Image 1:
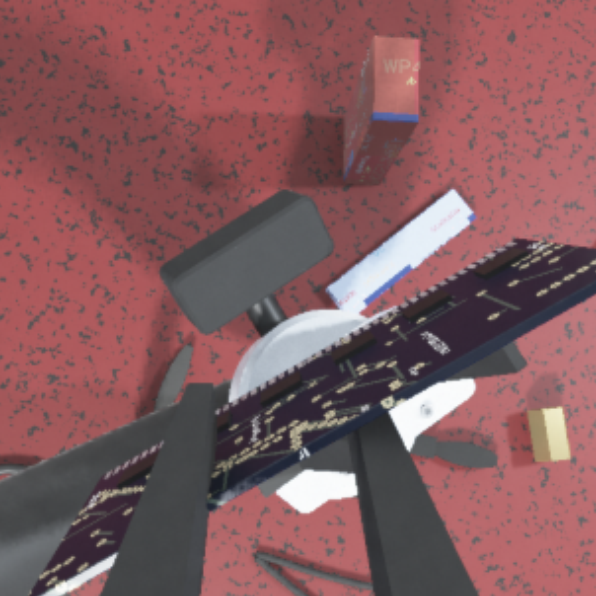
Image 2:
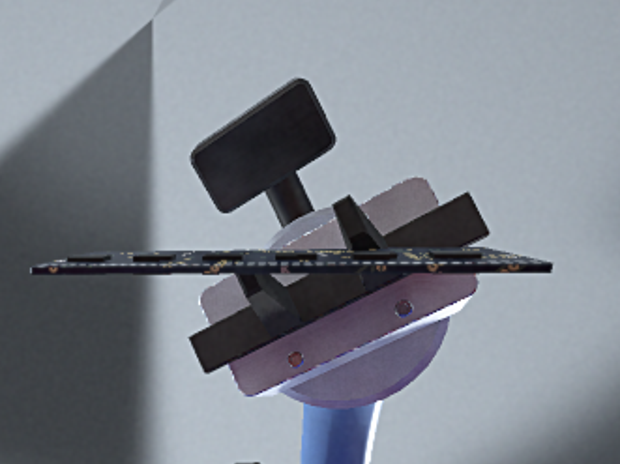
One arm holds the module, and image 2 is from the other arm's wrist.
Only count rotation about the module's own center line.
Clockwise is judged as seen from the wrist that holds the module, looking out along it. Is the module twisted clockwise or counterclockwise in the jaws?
Counterclockwise

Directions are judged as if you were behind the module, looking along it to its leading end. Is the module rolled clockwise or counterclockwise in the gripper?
Counterclockwise

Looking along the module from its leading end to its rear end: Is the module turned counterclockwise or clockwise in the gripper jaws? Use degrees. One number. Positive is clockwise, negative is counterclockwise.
29

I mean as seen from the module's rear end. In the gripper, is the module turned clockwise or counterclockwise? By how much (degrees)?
29° counterclockwise
